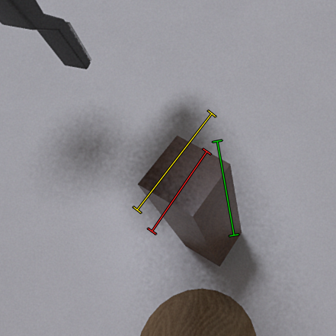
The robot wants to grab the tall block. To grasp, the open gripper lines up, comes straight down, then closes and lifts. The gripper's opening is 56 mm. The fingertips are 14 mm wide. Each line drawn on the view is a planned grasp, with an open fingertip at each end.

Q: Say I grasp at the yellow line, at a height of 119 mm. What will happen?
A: The fingers miss it, and close on air.
